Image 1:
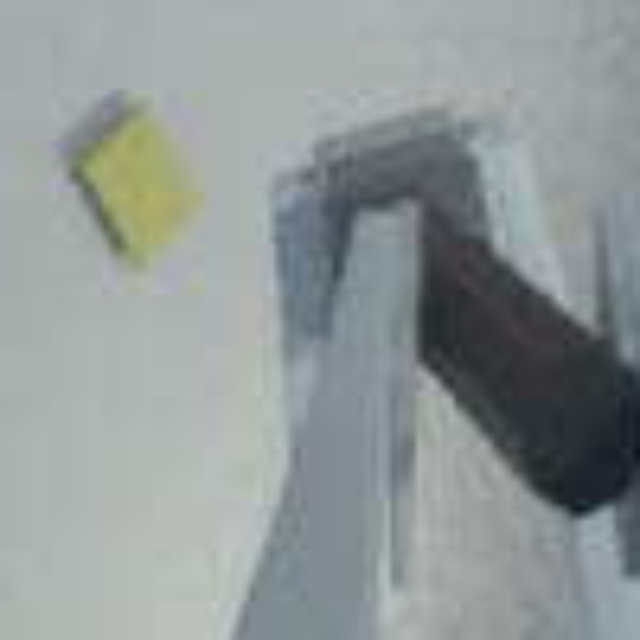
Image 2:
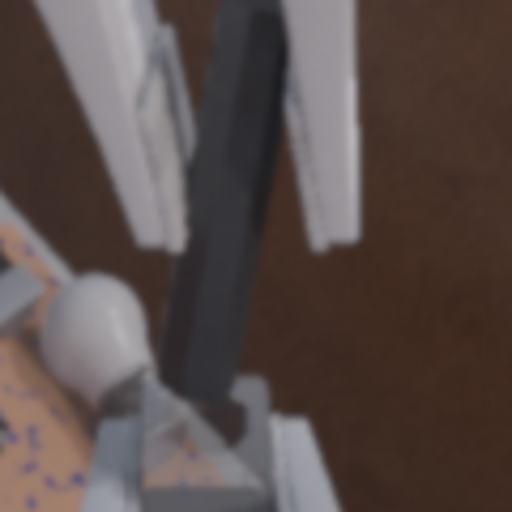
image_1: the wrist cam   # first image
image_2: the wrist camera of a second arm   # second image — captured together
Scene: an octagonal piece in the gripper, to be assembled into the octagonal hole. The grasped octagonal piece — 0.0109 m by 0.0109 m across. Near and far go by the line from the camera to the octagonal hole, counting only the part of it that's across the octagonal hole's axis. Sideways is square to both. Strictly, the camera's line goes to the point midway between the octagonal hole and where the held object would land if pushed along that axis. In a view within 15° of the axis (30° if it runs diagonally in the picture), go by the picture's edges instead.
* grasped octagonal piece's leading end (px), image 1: [400, 246]
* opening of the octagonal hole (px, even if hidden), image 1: [415, 261]
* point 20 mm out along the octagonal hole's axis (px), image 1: [439, 327]
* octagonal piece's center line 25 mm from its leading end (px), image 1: [470, 316]
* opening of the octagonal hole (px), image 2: [205, 420]
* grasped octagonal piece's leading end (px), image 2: [193, 374]
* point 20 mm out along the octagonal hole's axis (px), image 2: [206, 285]
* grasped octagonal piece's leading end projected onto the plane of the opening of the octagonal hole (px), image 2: [193, 403]
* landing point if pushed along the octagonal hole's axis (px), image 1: [396, 234]

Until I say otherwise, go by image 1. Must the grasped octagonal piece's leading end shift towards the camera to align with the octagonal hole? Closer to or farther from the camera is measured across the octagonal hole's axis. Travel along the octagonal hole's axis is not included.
no

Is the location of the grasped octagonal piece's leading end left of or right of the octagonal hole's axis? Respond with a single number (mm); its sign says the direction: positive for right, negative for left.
-1.0

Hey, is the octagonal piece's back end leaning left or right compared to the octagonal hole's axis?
right

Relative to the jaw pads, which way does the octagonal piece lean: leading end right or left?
left

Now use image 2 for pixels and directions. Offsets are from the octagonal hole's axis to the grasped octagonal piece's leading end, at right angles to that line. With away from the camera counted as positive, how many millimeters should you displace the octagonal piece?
-3.2 mm
